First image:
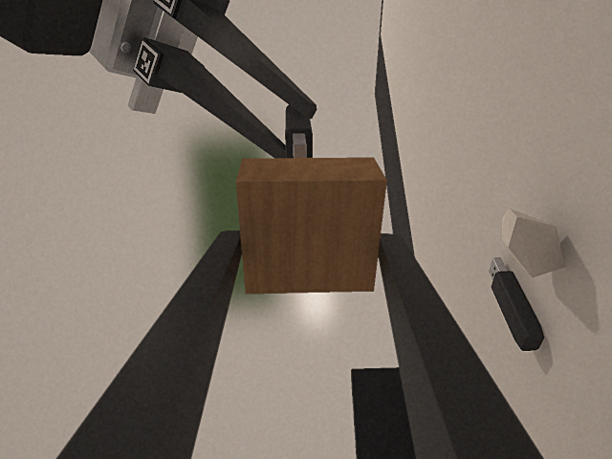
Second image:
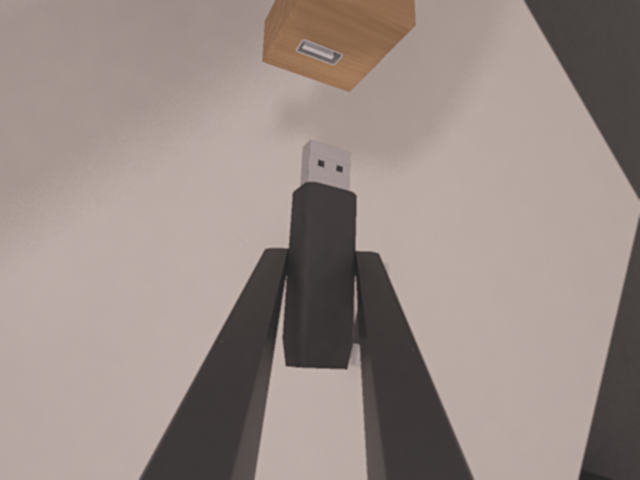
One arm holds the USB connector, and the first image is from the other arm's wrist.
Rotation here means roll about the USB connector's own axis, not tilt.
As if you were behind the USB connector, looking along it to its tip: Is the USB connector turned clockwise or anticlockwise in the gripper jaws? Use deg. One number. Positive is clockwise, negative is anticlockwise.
29

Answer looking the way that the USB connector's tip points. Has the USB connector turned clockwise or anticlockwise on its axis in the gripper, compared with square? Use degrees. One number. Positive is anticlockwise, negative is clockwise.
-29
